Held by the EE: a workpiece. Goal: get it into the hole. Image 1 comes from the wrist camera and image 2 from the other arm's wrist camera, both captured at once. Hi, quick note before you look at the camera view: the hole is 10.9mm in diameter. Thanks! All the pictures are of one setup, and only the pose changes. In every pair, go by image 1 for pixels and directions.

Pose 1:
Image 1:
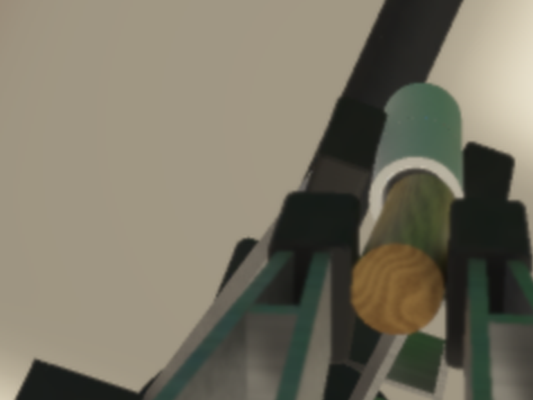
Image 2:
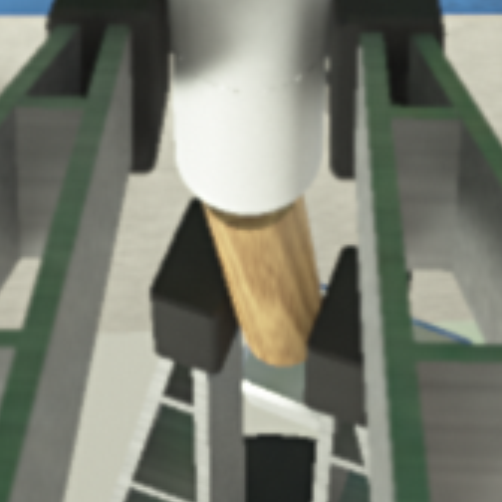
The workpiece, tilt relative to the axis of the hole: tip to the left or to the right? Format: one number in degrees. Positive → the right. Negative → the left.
3.0

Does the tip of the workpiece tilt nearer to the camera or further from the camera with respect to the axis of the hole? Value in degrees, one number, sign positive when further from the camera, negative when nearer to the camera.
9.8
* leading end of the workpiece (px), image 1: (421, 209)
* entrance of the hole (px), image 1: (415, 201)

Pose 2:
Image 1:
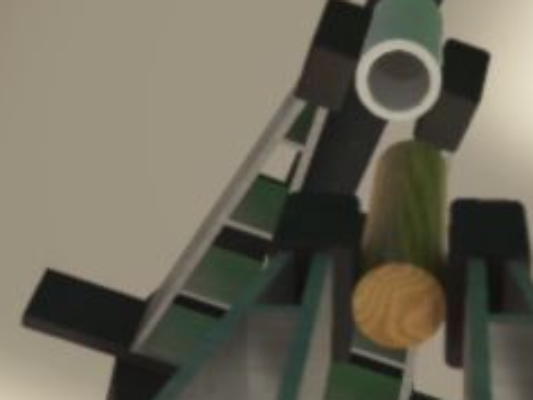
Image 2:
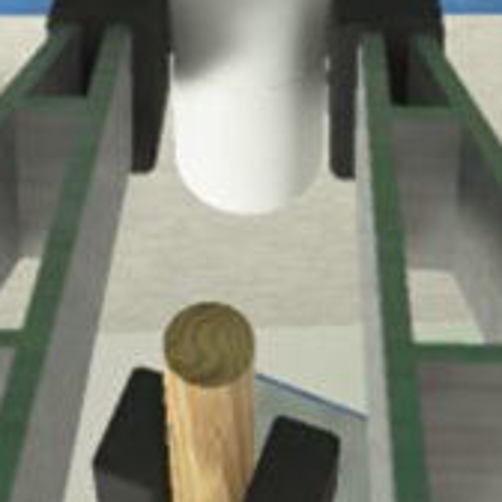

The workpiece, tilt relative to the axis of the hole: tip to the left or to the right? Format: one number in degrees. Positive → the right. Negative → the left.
0.0

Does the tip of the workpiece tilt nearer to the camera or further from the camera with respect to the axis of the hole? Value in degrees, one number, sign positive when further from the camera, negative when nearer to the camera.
0.0
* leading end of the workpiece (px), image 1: (411, 174)
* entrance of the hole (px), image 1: (398, 80)

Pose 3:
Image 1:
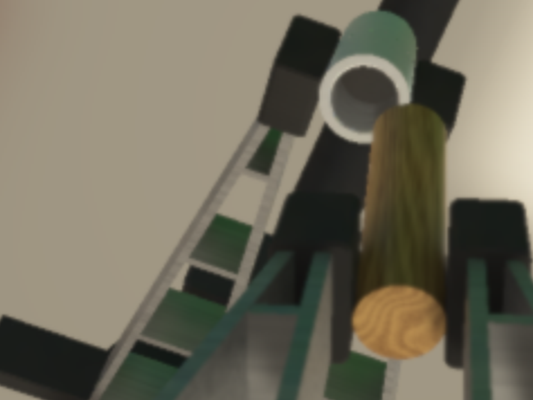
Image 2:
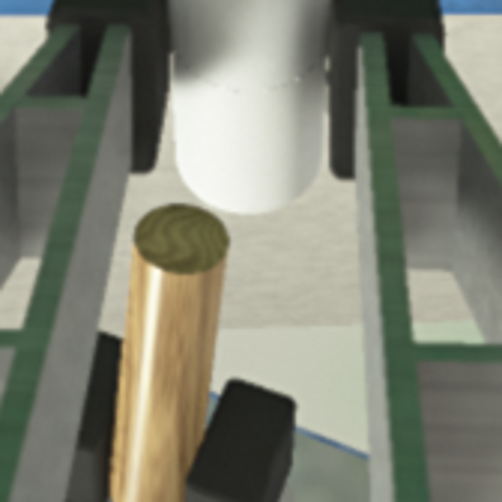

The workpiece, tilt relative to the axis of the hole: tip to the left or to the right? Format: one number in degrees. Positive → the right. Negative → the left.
-0.3

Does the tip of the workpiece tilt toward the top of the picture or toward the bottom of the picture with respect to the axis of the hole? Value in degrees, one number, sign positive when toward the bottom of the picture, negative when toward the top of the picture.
-14.8
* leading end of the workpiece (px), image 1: (409, 135)
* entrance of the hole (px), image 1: (364, 99)

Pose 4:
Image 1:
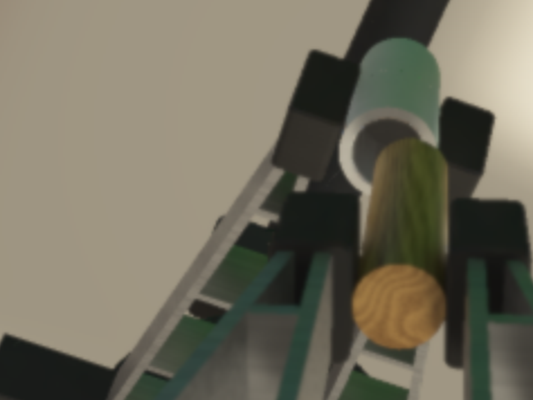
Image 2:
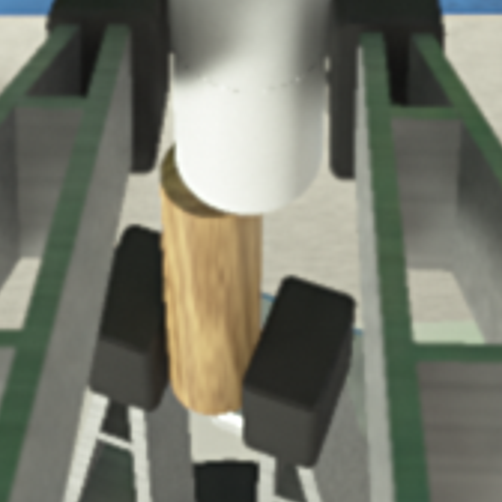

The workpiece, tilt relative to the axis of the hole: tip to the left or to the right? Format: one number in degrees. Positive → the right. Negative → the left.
-0.1

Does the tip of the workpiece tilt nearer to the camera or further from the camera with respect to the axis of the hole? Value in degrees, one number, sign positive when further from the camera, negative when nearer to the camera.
-0.4
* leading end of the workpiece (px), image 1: (411, 172)
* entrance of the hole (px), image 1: (388, 153)

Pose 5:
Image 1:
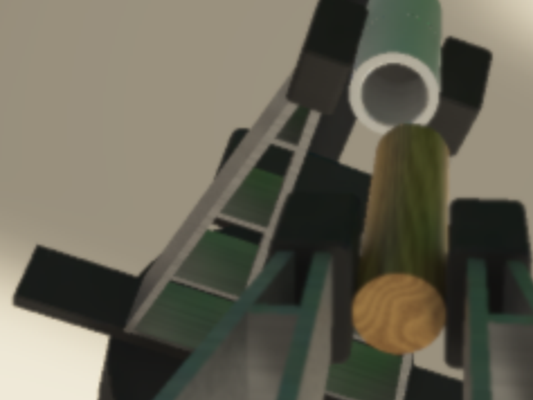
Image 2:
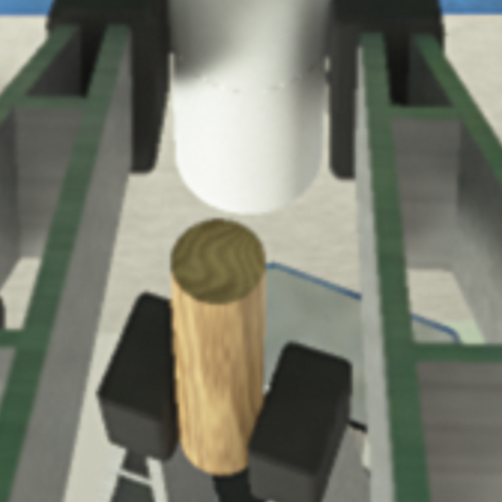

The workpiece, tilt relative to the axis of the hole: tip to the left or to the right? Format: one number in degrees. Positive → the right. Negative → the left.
0.0

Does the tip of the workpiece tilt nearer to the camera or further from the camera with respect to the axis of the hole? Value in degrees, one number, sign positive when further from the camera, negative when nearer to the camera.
0.0
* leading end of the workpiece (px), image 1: (412, 156)
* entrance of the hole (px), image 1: (394, 94)
